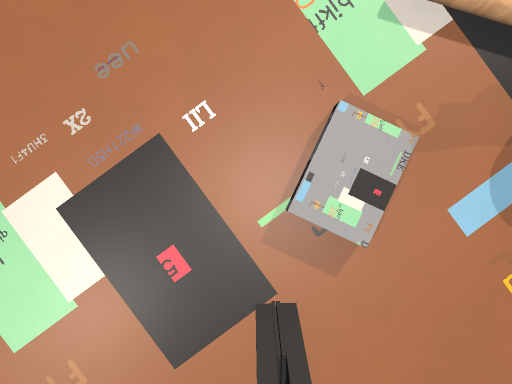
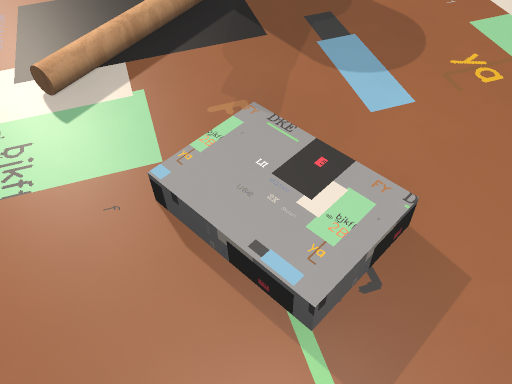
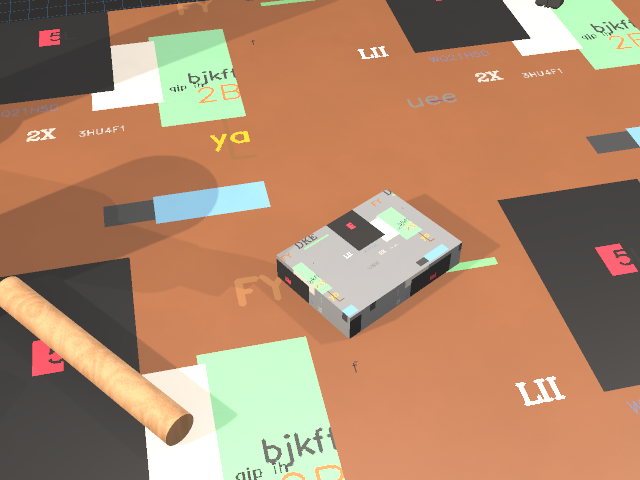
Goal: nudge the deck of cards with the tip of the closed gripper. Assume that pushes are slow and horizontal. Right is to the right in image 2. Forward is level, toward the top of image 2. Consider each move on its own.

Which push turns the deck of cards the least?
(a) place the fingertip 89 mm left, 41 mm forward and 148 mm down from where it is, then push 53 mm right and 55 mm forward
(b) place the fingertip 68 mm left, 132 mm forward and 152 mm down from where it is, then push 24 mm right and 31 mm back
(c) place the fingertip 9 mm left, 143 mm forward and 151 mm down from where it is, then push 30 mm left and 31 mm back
(b)

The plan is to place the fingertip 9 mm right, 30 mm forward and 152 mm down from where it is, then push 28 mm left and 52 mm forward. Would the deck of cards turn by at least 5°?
Yes.

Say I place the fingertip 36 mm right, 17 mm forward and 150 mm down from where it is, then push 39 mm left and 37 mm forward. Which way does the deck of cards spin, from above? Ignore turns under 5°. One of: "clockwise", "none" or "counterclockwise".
none

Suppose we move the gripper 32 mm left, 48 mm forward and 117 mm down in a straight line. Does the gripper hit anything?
No

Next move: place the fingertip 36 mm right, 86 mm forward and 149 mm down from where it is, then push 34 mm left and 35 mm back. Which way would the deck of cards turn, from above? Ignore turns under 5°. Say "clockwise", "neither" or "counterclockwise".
clockwise

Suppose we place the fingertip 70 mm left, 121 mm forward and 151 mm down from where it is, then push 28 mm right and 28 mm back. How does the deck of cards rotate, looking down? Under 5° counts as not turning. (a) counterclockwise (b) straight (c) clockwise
b
